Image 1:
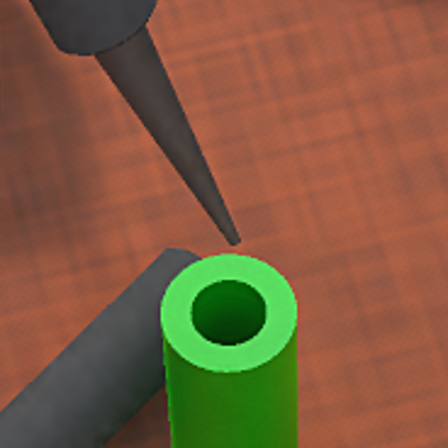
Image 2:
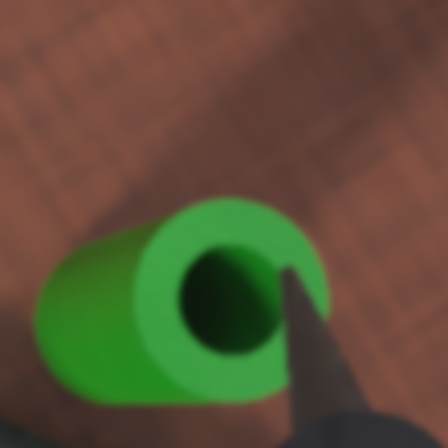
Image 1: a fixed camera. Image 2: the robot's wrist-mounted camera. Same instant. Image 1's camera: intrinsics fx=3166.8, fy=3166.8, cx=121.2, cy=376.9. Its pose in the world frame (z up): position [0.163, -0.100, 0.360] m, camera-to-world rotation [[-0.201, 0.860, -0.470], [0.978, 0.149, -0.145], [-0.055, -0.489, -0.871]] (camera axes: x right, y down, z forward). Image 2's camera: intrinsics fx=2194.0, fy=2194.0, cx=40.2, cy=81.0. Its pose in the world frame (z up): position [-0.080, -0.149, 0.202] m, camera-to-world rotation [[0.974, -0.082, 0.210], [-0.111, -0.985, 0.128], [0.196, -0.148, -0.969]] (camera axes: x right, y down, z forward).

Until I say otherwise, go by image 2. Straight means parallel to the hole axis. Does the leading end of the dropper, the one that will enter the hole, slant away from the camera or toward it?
away

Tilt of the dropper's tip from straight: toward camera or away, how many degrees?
Away, 16°

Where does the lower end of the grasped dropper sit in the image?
(288, 273)

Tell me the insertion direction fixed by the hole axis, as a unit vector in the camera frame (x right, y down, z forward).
[-0.20, 0.15, 0.97]

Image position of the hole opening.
(231, 299)

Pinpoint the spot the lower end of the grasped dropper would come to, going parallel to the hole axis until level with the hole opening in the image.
(227, 286)

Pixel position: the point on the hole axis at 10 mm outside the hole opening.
(267, 293)

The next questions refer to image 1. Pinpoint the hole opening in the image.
(228, 312)

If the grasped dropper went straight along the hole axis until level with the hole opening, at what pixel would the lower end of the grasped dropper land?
(238, 312)

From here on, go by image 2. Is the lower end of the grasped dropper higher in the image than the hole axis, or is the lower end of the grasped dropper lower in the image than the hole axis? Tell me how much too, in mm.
1 mm higher

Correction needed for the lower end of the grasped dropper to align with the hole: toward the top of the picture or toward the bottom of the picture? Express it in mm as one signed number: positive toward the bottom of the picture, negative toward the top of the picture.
1

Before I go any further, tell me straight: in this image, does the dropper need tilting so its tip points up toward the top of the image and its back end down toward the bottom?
No

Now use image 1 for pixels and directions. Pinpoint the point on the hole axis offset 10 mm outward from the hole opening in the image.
(226, 270)

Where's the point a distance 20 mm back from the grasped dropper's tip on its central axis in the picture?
(164, 118)

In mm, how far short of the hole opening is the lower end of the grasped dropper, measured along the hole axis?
16 mm

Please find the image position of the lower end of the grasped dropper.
(235, 241)

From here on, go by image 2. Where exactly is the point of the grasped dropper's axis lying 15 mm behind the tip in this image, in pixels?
(313, 359)

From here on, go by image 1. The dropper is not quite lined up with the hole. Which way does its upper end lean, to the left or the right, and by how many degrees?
To the left, 22°

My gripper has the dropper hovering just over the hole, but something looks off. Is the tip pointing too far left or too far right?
Too far right.
